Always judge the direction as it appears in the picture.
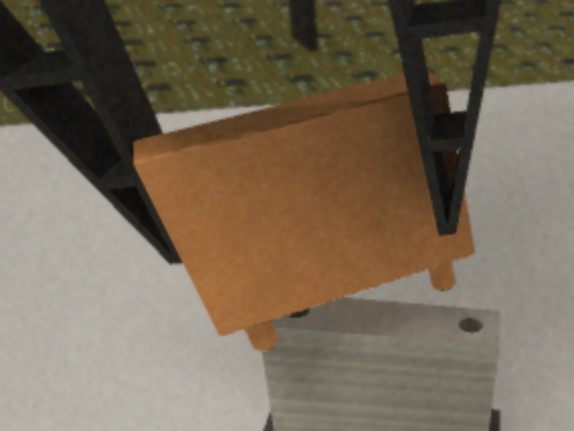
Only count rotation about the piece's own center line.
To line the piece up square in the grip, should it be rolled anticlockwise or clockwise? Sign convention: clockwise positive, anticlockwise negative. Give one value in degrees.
23
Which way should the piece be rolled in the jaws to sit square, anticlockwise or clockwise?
clockwise
